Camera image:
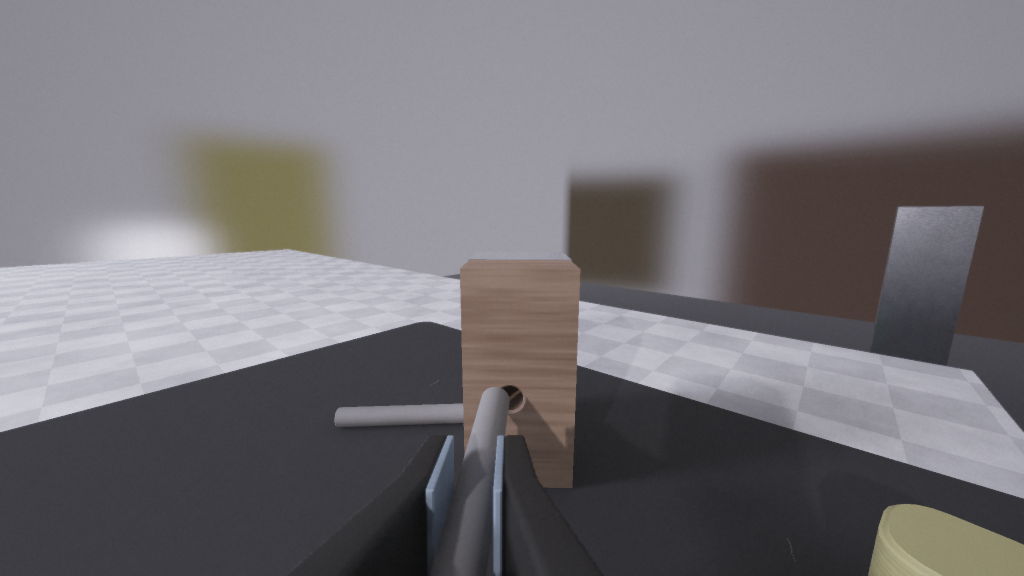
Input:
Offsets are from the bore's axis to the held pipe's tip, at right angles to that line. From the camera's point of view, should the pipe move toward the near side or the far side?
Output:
Toward the far side.
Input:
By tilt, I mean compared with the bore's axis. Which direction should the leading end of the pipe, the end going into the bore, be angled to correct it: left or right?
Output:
left
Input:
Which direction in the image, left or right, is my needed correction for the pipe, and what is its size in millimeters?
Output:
Right, 5.9 mm
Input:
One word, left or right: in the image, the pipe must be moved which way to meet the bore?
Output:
right
